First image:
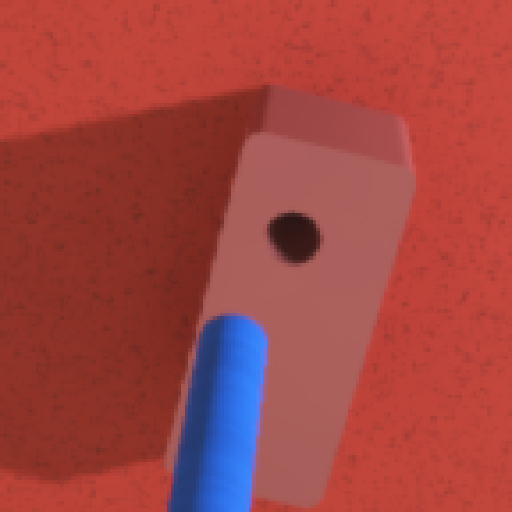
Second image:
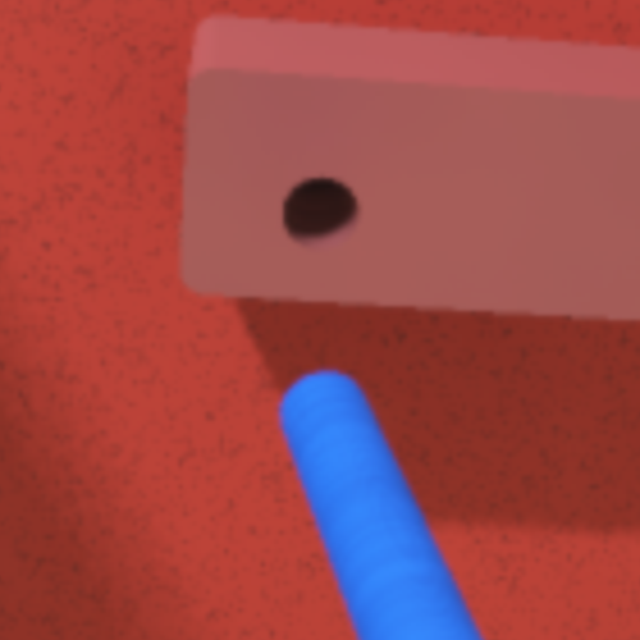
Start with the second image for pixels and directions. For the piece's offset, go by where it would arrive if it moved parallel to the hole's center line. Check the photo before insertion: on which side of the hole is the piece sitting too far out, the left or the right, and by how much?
The left, 3 mm
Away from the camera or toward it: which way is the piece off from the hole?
away
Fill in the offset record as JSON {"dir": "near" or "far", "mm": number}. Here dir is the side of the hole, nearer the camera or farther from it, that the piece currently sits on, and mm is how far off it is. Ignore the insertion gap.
{"dir": "far", "mm": 8}
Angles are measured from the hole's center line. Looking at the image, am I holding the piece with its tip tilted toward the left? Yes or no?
Yes
